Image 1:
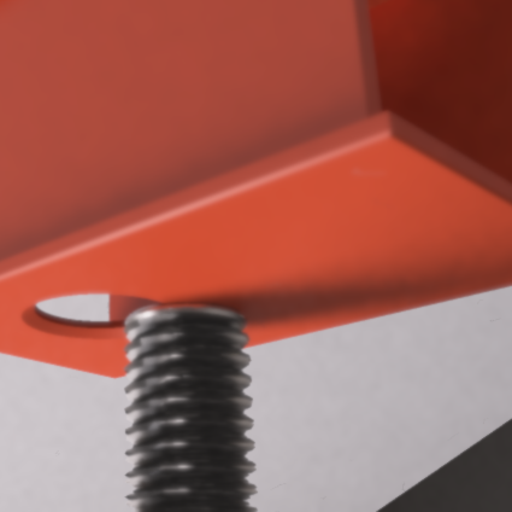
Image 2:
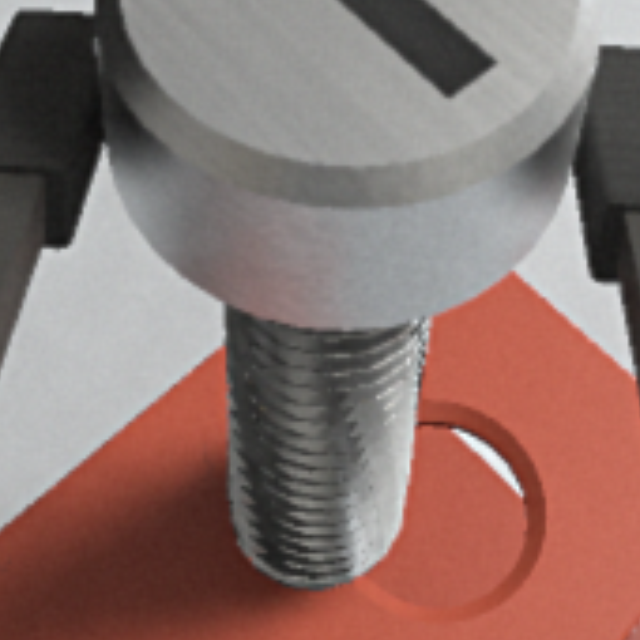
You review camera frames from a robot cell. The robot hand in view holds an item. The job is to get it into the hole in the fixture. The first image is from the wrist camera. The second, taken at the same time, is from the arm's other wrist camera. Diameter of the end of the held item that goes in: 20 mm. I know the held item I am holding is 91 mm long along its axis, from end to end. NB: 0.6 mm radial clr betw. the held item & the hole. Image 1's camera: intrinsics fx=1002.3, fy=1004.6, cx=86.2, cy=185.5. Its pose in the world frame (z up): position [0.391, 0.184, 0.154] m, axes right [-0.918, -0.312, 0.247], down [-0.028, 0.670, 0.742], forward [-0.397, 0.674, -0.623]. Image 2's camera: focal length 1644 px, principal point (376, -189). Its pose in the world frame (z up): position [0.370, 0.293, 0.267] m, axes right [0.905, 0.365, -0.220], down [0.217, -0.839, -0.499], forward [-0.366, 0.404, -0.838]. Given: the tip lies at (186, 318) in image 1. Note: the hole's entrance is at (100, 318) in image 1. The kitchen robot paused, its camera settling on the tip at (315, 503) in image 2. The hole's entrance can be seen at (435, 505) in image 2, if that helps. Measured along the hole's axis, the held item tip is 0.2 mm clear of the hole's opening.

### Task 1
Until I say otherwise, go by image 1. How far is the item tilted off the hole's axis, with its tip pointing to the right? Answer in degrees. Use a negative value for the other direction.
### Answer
0
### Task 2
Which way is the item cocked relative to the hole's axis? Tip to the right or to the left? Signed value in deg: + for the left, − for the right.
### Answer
0
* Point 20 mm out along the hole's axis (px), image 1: (100, 446)
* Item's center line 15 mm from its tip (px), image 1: (188, 414)
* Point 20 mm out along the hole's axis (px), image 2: (449, 423)
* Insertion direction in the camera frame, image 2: [-0.05, 0.72, 0.69]
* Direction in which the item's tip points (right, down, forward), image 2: [-0.05, 0.72, 0.69]
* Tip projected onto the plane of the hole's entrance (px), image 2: (315, 504)
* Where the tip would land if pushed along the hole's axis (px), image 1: (186, 317)
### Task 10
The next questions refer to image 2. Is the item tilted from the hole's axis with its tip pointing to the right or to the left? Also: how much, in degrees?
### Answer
0°
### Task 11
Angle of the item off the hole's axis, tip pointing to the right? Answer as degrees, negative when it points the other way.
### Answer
0
